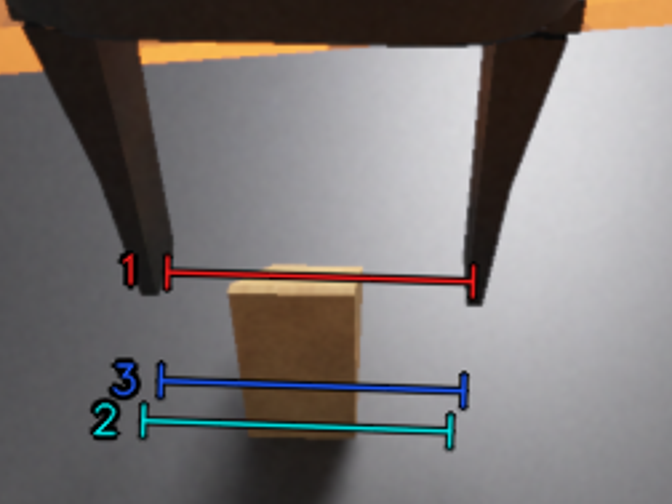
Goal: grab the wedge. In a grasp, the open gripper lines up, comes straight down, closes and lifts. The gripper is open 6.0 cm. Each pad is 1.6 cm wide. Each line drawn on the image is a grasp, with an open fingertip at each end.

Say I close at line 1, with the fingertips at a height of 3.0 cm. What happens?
It's held firmly, and lifts cleanly.
